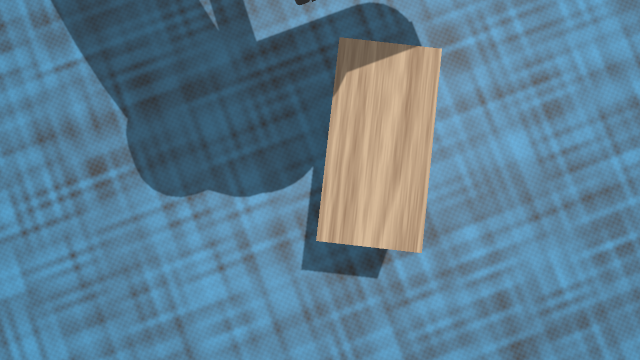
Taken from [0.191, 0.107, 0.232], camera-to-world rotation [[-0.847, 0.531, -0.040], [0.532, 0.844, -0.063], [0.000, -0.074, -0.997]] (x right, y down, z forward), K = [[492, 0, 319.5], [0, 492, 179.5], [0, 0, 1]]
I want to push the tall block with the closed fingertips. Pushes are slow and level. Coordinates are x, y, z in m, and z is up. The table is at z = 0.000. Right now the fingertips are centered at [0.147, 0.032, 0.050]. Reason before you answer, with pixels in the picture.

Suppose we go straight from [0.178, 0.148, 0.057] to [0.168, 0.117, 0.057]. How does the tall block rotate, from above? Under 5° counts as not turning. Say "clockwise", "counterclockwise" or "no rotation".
Center of mass: [369, 156]
Path: [412, 295] to [389, 206]
The line of the push goes through the center of mass.
That leaves almost no lever to turn it.
Answer: no rotation
